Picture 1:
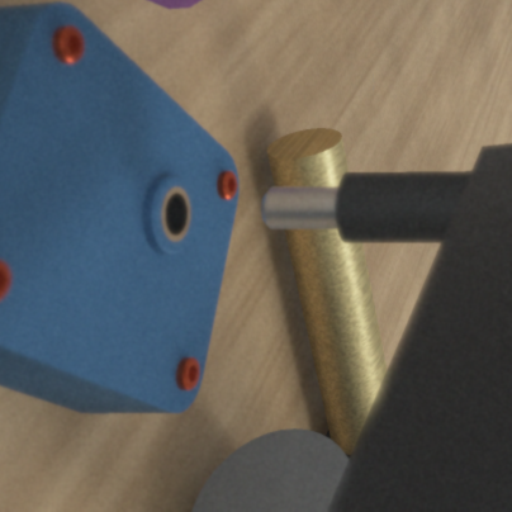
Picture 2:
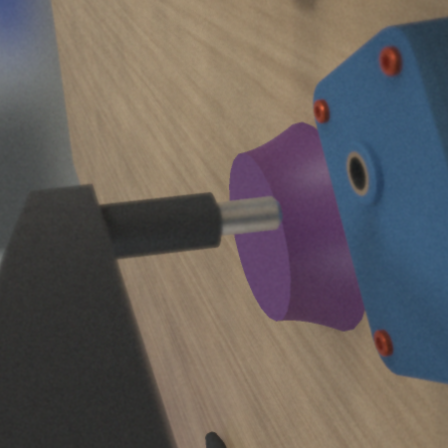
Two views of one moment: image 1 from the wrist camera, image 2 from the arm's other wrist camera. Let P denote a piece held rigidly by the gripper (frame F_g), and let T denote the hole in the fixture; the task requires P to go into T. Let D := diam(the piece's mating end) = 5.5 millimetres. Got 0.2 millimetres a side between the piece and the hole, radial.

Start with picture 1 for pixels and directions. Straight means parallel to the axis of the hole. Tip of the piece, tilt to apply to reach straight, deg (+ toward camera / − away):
-3°

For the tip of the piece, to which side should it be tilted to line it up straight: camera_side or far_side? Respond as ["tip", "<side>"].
["tip", "far_side"]

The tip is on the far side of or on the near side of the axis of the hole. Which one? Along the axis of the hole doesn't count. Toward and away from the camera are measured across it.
near side

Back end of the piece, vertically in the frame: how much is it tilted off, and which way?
2°, down

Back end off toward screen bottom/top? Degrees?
Toward screen bottom, 2°
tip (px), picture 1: (267, 208)
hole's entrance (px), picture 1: (176, 214)
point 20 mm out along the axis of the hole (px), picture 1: (311, 208)
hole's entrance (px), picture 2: (357, 173)
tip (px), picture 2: (277, 212)
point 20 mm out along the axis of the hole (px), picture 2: (244, 193)
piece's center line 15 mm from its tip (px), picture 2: (189, 222)
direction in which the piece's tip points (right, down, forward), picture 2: [0.99, -0.10, 0.07]
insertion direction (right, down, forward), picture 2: [0.98, -0.16, 0.07]
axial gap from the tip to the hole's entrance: 16 mm
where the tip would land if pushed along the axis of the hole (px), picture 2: (367, 196)
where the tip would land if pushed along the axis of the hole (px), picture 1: (158, 212)
